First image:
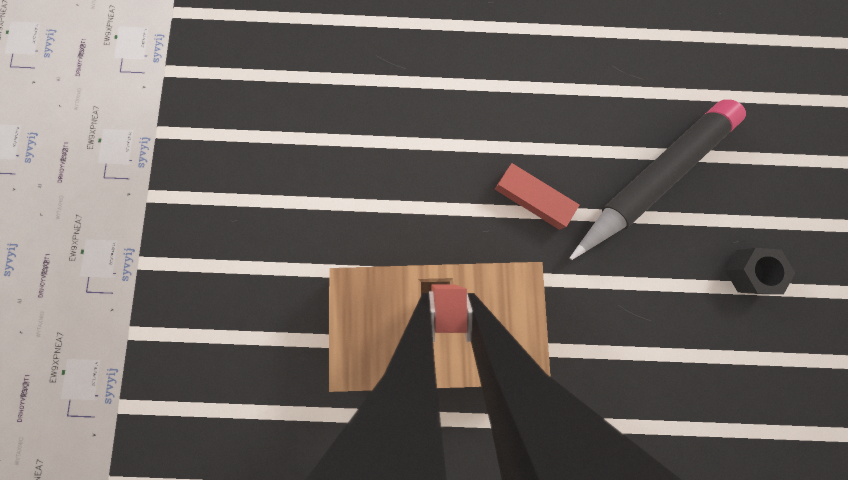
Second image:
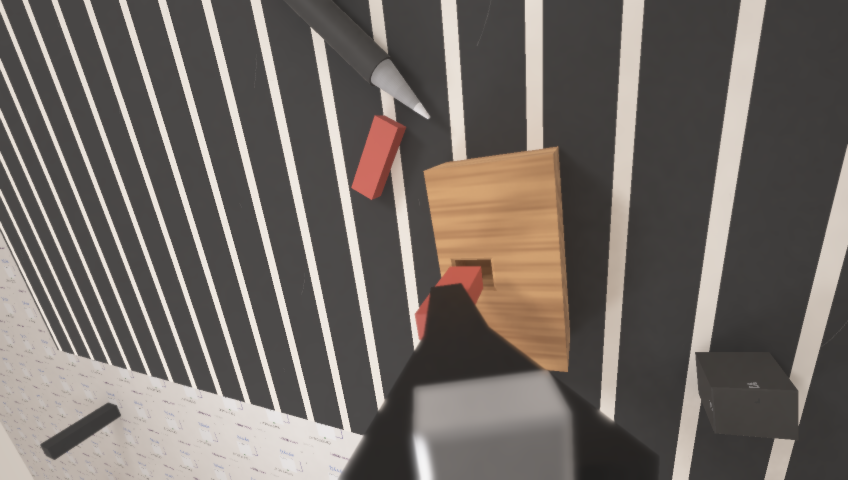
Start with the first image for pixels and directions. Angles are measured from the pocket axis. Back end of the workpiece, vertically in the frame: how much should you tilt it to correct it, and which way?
2.3°, up
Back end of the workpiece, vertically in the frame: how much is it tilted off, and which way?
2.3°, down
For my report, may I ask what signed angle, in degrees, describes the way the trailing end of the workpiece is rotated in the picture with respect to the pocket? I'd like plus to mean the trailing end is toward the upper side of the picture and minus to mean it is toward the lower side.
-2.3°
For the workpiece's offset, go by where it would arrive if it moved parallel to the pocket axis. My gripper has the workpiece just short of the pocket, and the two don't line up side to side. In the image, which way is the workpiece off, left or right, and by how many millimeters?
Right, 3.1 mm
